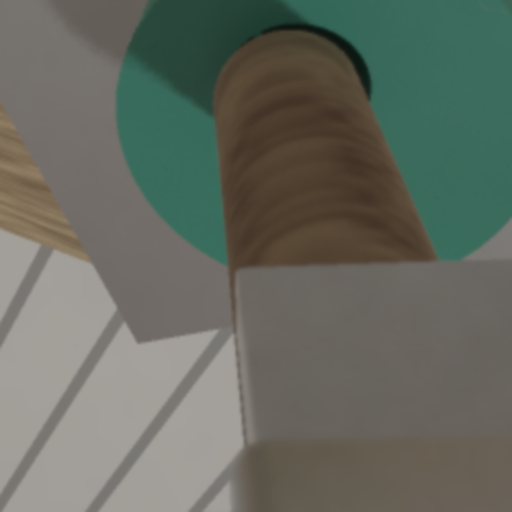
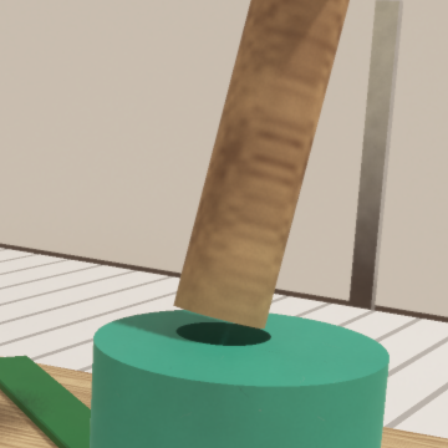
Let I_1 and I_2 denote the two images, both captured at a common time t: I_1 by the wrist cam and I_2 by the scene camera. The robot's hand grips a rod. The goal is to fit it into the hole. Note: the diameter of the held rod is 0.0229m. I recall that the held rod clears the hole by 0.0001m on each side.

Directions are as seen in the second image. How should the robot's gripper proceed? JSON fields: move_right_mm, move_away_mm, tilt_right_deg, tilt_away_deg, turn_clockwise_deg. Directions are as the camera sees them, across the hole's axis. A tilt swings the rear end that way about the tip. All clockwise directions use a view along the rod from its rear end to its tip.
{"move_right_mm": 1.3, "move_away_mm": -0.1, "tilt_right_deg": -11, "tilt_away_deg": -11, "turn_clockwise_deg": 0}
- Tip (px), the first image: (286, 100)
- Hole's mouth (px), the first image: (297, 87)
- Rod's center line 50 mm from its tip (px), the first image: (324, 249)
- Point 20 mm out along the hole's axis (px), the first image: (284, 156)
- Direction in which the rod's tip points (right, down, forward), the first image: [0.09, -0.43, 0.90]
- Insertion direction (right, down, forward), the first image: [0.26, -0.59, 0.77]
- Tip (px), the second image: (218, 316)
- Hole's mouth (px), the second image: (223, 333)
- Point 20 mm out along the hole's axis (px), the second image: (228, 252)
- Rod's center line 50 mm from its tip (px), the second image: (270, 115)
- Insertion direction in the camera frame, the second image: [-0.04, 0.97, 0.23]
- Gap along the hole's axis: 4.1 mm
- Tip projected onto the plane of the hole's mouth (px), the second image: (217, 333)
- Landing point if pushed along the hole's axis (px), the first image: (288, 86)
